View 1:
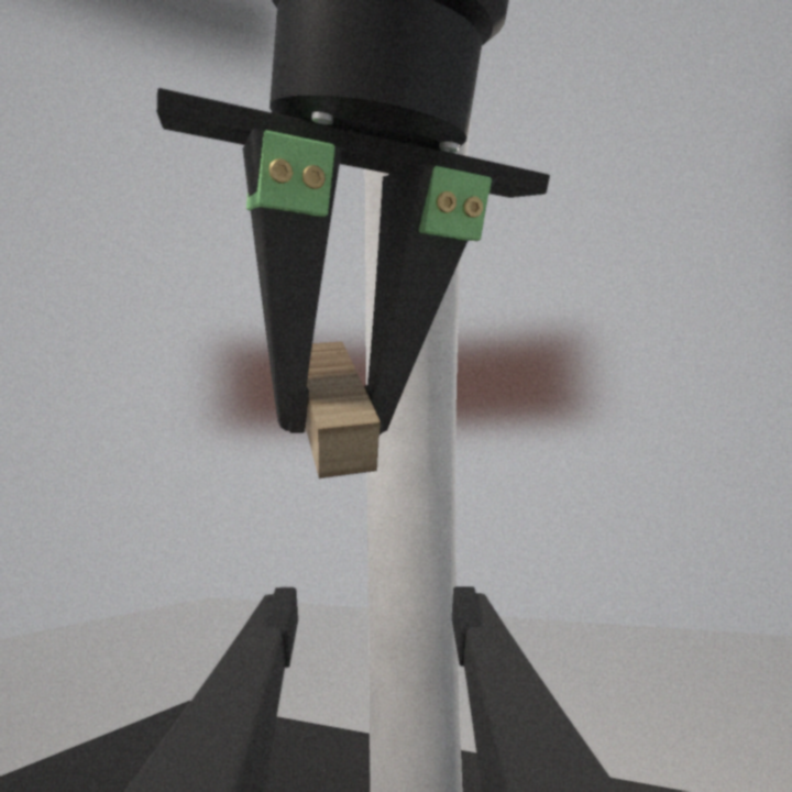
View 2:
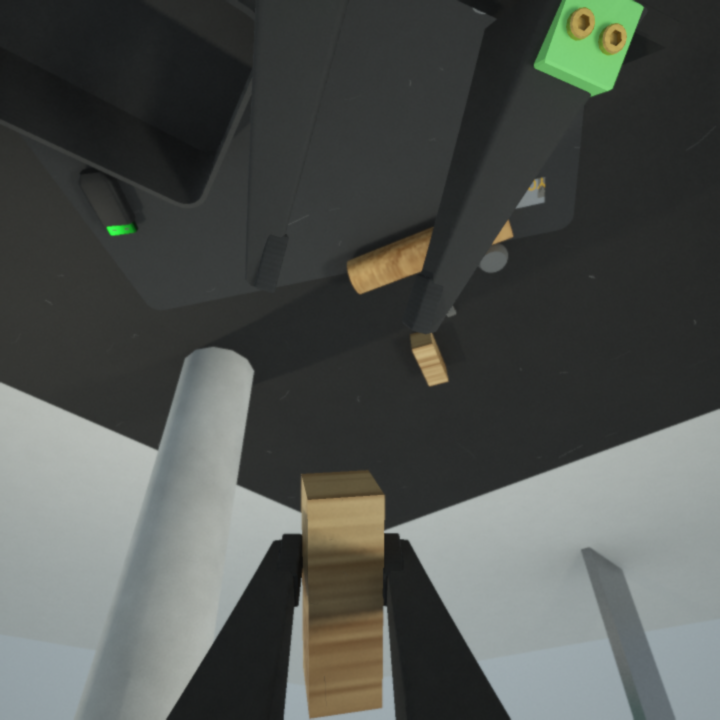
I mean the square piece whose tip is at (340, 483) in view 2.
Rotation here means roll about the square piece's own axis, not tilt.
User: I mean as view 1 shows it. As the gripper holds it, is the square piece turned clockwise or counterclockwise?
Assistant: Counterclockwise
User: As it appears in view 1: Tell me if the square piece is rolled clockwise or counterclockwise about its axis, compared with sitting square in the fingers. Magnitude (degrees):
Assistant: 9.6° counterclockwise
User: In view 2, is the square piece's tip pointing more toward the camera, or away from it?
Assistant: Toward
